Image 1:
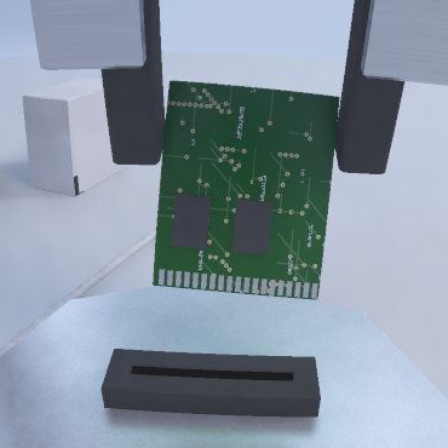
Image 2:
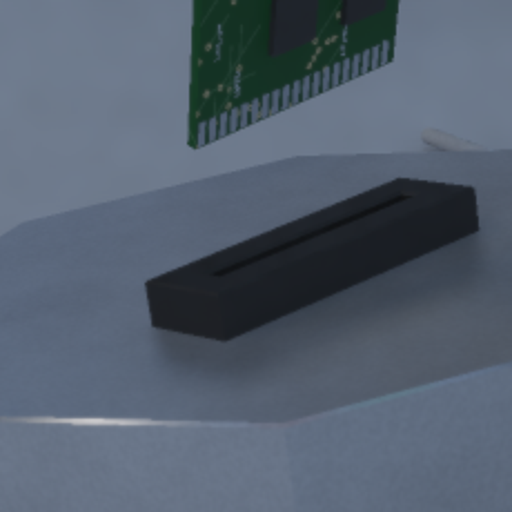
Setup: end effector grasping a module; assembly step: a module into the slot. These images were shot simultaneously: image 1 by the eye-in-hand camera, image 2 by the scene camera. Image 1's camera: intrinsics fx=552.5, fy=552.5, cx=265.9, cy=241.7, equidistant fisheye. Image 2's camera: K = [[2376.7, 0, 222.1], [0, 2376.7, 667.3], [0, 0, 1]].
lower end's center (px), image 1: (235, 292)
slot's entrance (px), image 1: (211, 372)
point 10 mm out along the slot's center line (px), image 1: (211, 341)
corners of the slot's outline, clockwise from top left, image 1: (132, 364), (293, 370), (293, 379), (130, 372)
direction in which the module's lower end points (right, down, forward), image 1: [-0.10, 0.99, 0.14]
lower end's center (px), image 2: (293, 103)
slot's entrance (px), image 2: (314, 231)
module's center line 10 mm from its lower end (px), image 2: (297, 38)
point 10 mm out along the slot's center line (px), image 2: (305, 165)
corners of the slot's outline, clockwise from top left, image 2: (205, 272), (401, 191), (416, 193), (220, 275)
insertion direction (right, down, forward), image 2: [0.15, 0.89, 0.44]
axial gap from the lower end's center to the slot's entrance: 20.8 mm
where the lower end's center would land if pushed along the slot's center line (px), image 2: (312, 246)
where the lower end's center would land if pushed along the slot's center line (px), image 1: (233, 360)
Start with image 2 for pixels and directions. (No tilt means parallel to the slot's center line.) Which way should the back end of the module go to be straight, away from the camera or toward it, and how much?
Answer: Away from the camera, 17 degrees.
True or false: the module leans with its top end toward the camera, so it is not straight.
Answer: True
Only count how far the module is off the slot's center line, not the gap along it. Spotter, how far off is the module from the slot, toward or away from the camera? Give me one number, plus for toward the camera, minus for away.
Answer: +7.4 mm
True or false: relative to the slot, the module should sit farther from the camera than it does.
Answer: True
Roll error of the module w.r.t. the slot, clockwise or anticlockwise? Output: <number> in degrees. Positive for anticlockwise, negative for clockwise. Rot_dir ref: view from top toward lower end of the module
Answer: 0
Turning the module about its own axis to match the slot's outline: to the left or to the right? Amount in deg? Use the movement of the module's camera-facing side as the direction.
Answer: 0°
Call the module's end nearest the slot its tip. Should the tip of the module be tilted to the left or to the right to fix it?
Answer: The tip should be tilted to the right.
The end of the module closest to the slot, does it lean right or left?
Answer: It leans left.
